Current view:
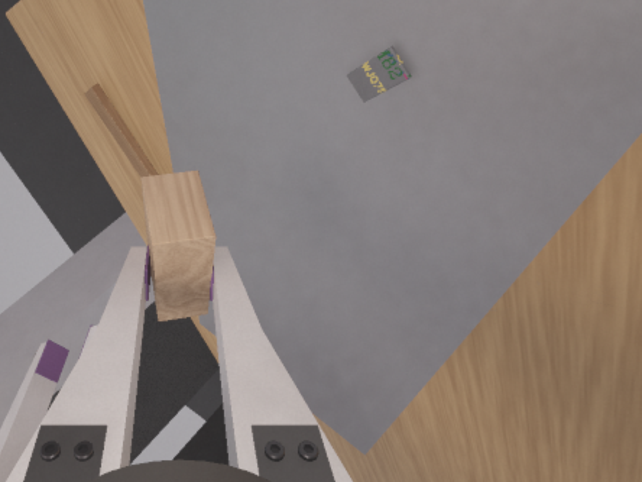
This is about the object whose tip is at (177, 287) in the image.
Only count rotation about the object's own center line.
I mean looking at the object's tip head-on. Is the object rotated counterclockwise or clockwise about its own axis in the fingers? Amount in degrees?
clockwise, 10 deg

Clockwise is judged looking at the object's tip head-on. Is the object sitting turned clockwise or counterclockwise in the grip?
clockwise

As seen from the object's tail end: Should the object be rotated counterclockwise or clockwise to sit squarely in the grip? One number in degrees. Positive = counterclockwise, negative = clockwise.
-10
